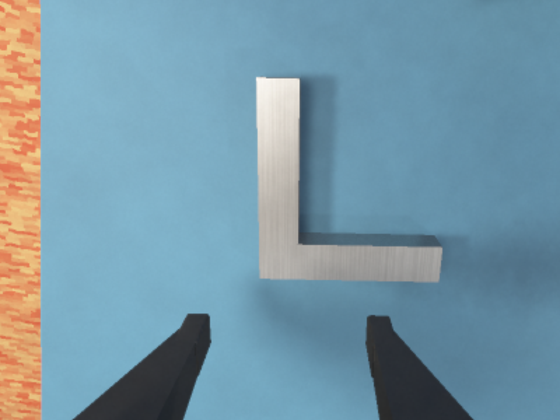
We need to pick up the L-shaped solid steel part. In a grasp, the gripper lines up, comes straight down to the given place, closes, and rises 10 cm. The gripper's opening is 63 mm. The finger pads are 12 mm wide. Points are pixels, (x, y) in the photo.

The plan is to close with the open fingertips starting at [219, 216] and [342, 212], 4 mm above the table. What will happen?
It's held firmly, and lifts cleanly.
